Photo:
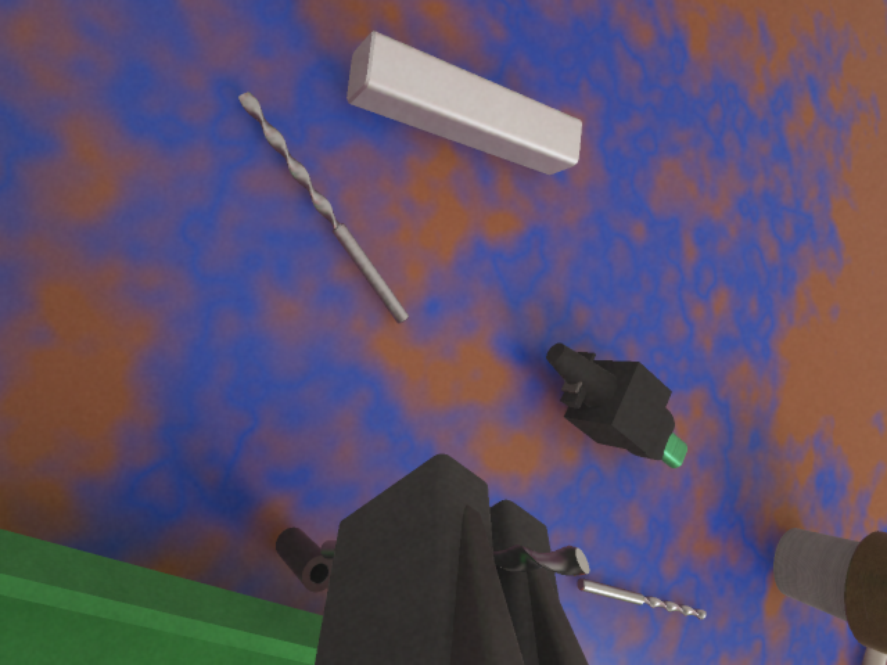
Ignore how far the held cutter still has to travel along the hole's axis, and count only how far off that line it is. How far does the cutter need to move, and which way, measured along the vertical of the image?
4.1 mm toward the bottom

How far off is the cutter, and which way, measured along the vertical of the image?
4.1 mm toward the top

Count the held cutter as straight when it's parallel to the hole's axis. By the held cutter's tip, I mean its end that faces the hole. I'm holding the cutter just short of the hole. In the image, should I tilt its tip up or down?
Up

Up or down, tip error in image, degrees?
Down 14°

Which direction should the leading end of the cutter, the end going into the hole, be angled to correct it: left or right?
right

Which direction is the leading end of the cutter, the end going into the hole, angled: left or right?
left

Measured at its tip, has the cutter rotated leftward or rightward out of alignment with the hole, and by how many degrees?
Leftward, 10°

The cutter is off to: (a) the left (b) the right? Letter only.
b

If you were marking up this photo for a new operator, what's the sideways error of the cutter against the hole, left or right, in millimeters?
Right, 1.3 mm
